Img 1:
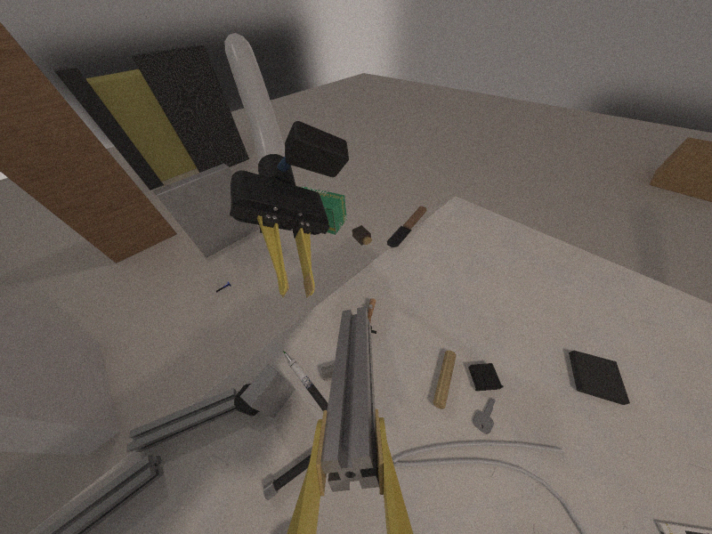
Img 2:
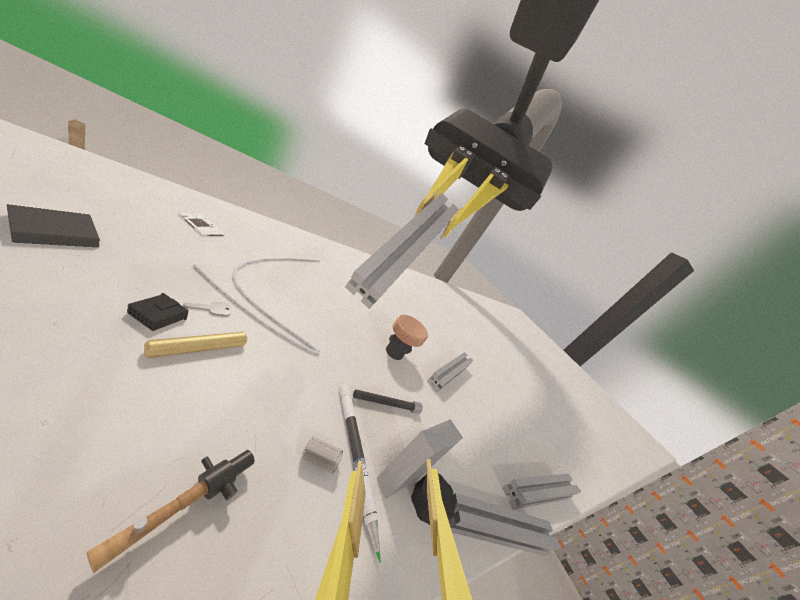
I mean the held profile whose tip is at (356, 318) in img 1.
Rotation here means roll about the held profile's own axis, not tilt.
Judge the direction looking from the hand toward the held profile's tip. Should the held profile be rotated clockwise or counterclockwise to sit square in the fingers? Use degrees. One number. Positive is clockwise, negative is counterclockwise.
11
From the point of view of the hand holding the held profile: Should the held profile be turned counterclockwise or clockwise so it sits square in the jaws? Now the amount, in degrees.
clockwise, 11°
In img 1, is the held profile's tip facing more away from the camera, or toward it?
away
